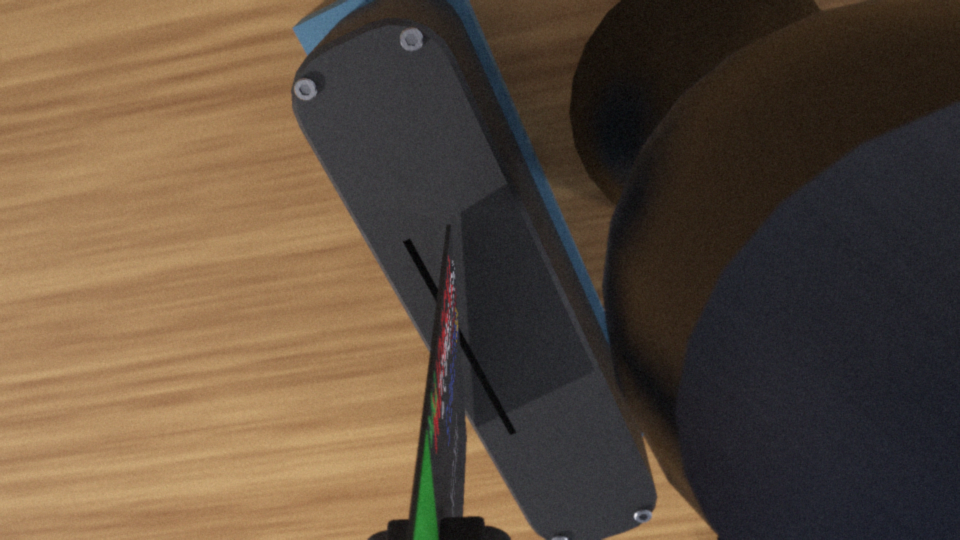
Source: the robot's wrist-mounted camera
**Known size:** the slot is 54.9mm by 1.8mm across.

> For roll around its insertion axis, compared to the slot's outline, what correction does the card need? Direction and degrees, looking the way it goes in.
Counterclockwise 22°
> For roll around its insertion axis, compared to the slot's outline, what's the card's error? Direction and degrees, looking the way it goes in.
Clockwise 22°
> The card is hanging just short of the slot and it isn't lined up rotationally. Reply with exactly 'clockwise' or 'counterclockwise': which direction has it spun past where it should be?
clockwise
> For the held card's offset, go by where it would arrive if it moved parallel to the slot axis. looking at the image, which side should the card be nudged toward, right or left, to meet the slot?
right
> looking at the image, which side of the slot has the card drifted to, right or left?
left
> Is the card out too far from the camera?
No
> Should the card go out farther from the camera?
Yes
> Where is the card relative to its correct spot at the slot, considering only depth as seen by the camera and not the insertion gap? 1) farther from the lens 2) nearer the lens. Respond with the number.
2
